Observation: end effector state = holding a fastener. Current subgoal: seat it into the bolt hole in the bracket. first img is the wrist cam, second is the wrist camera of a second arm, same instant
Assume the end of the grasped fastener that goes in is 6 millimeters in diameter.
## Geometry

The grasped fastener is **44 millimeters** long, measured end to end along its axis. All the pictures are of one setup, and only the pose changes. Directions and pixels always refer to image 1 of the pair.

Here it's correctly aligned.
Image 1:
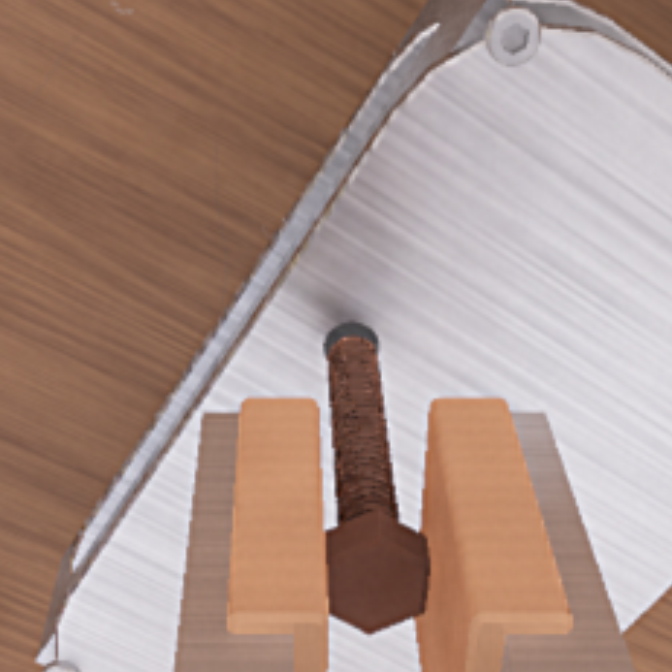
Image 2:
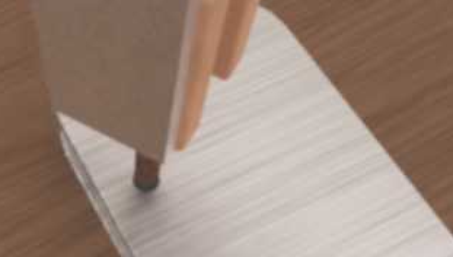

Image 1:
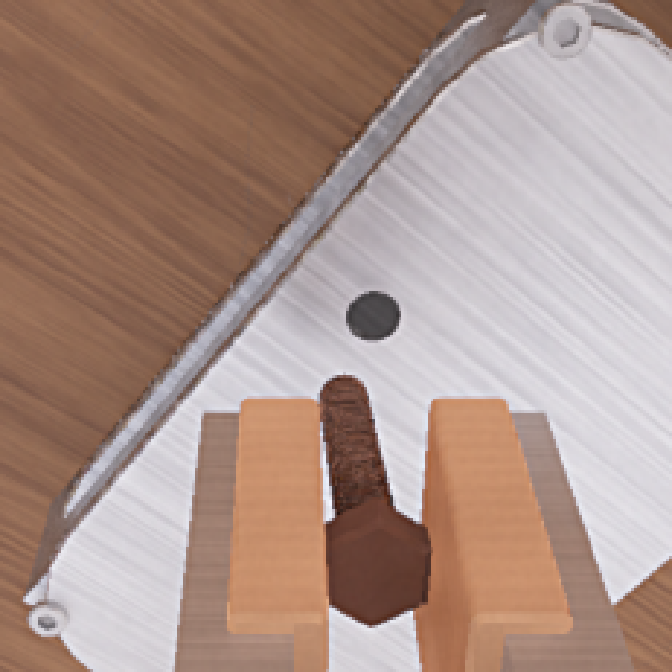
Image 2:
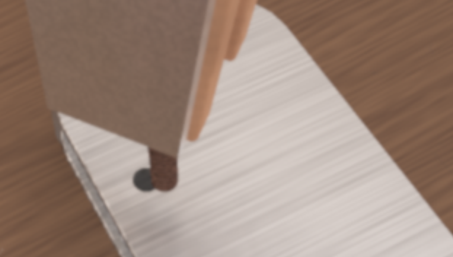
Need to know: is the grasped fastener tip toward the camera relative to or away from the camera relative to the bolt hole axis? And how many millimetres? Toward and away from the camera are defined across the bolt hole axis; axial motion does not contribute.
5 mm away
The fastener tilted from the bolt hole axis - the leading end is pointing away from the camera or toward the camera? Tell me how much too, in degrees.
8 degrees away
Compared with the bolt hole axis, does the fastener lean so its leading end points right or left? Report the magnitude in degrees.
2 degrees left

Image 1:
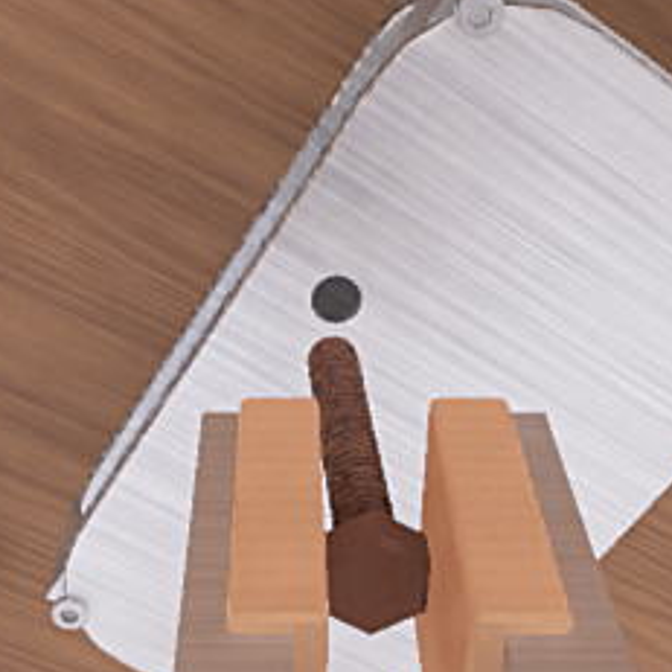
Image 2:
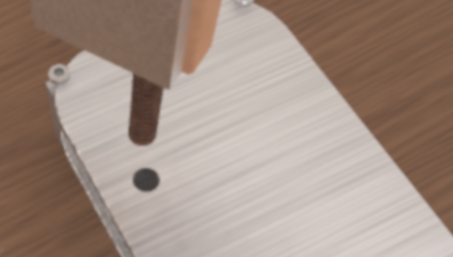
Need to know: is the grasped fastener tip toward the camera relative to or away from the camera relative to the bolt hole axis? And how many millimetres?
1 mm toward
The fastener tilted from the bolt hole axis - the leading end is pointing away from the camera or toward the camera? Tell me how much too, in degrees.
0 degrees
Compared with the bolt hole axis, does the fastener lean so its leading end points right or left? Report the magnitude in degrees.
3 degrees left

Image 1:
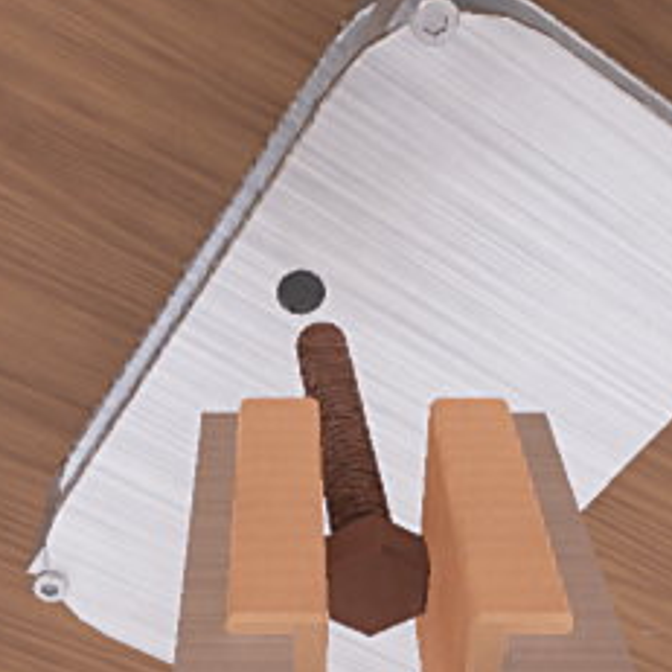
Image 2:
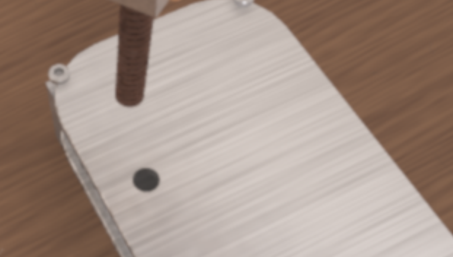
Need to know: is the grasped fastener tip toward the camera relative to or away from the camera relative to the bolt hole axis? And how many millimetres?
6 mm toward
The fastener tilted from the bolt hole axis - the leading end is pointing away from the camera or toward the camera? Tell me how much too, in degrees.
0 degrees
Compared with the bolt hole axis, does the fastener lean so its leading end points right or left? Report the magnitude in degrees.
5 degrees left

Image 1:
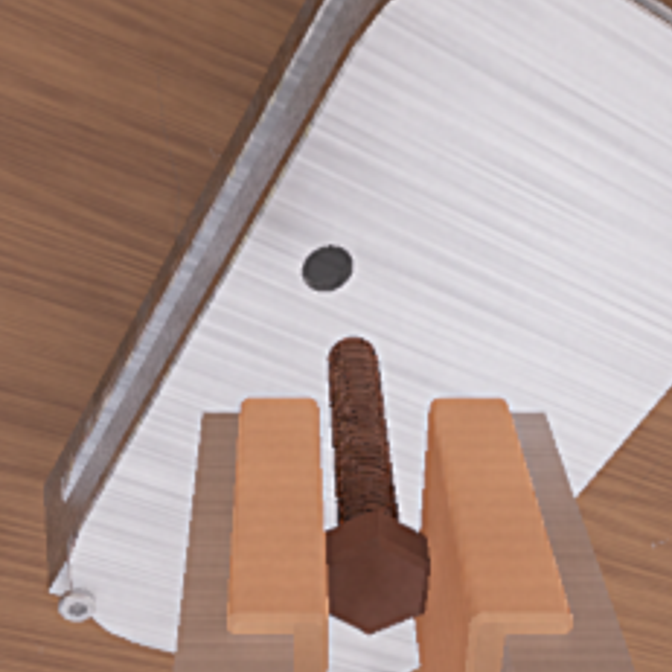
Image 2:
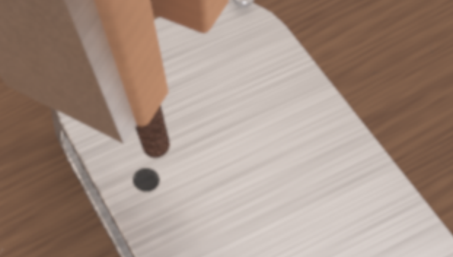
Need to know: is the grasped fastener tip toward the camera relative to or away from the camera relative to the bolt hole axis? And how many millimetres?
2 mm away
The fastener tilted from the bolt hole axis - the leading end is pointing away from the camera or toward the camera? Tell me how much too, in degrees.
11 degrees away
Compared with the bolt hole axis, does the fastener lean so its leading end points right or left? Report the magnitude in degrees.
7 degrees right
